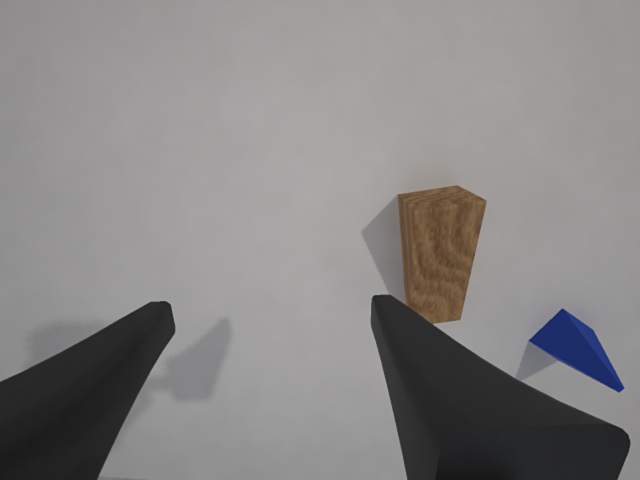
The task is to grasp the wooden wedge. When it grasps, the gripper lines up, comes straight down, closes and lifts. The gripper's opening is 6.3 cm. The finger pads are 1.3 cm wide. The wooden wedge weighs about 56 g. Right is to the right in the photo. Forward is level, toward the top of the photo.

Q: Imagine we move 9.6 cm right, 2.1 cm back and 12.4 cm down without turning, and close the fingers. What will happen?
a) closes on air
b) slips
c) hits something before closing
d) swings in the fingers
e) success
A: e

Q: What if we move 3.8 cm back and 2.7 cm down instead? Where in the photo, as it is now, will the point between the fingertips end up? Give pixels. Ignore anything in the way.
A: (283, 354)

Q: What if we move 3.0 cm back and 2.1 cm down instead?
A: (281, 349)
